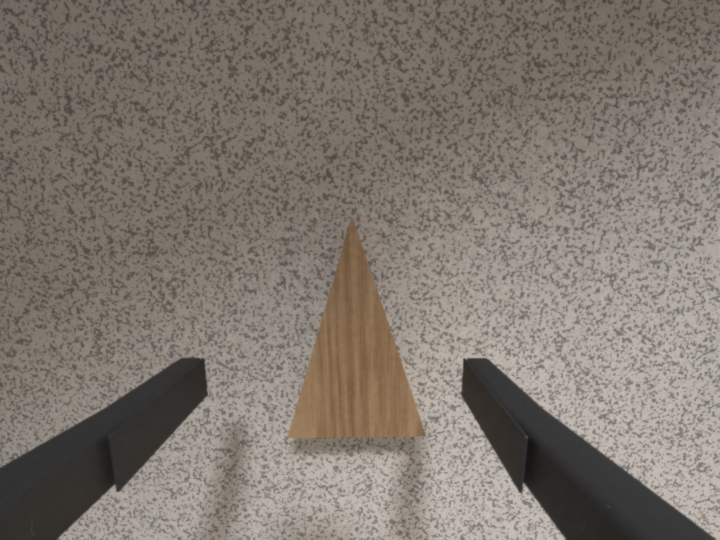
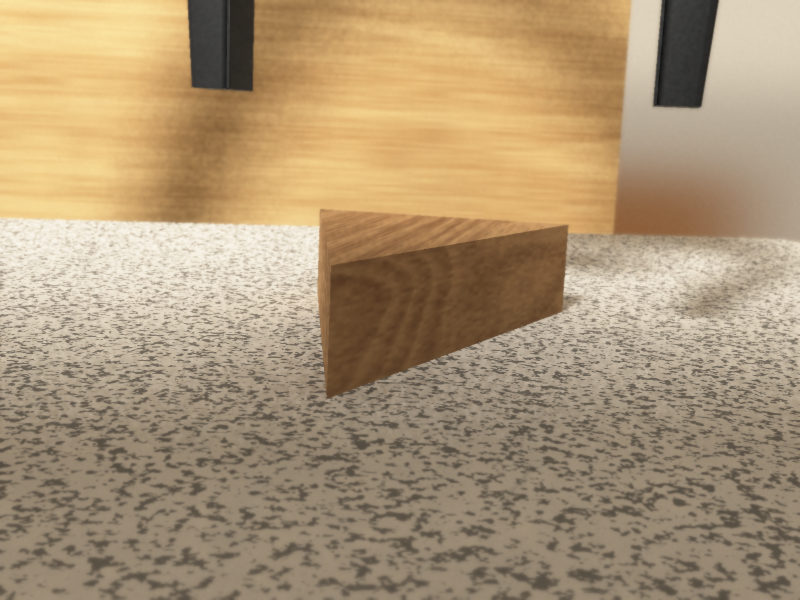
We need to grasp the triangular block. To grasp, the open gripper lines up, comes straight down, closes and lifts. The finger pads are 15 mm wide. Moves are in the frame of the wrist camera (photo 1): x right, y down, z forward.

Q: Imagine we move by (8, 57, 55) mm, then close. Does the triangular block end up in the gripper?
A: No.

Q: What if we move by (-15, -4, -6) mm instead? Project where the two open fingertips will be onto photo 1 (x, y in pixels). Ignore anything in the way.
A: (152, 371) and (424, 372)

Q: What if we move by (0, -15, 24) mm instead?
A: (235, 324) and (442, 324)

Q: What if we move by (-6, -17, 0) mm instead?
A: (189, 330) and (445, 330)

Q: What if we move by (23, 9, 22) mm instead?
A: (284, 378) and (495, 378)

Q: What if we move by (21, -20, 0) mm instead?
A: (263, 323) and (519, 323)

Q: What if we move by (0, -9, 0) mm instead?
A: (206, 351) and (462, 351)

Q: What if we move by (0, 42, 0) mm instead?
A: (206, 489) and (462, 489)
